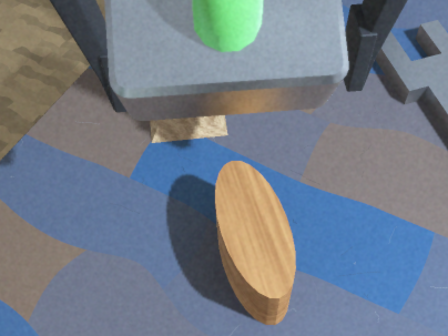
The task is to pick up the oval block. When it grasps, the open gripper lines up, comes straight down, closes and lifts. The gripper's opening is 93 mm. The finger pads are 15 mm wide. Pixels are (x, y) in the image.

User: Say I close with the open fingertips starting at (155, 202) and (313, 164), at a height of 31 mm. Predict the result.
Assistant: It's held firmly, and lifts cleanly.
